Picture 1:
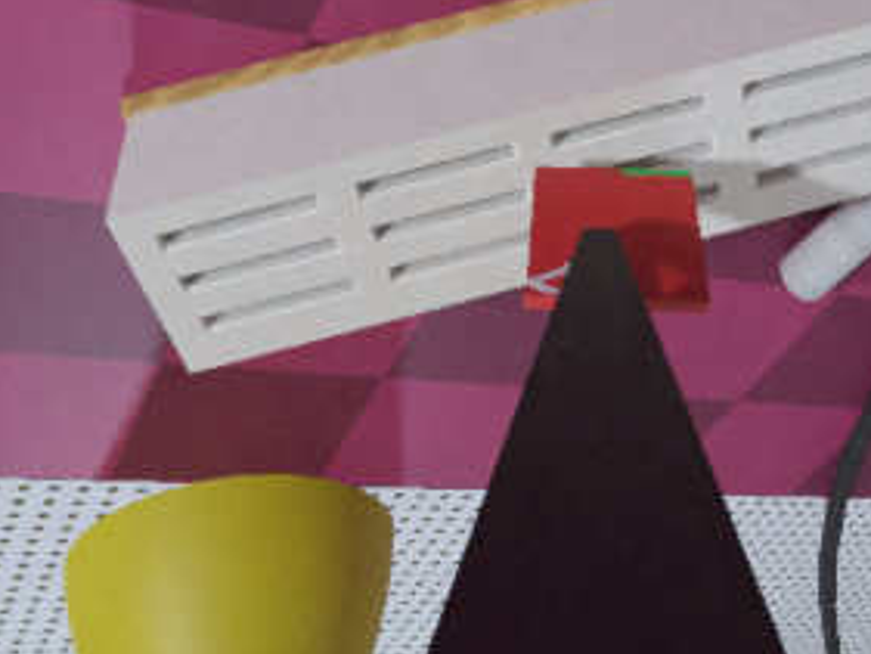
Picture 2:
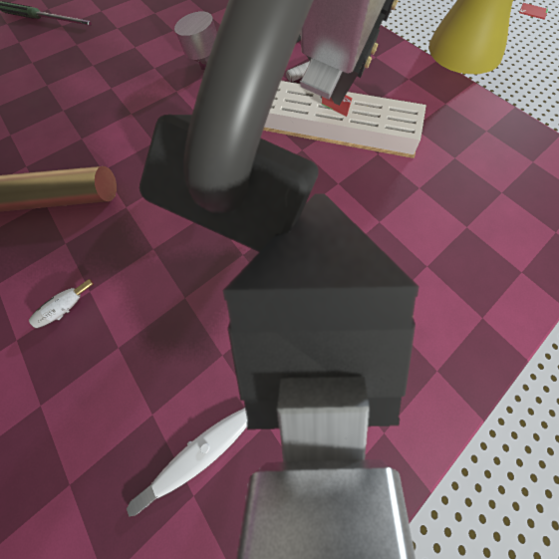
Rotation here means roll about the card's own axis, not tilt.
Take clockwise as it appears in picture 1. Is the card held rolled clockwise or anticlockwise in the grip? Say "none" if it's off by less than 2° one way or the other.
clockwise
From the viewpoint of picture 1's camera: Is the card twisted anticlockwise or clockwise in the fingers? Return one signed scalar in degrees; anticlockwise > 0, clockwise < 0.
-3.2
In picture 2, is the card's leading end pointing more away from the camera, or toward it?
away
